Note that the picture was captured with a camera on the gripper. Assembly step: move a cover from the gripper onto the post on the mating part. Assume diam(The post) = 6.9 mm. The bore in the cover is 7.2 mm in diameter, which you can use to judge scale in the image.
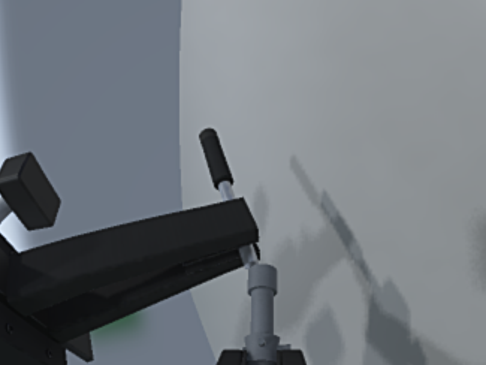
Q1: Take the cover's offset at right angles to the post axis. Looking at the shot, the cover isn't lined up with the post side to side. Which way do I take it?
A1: Left

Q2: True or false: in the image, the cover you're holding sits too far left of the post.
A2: False

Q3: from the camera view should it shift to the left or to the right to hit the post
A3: to the left

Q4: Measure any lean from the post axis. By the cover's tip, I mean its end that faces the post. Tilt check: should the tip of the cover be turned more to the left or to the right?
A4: left
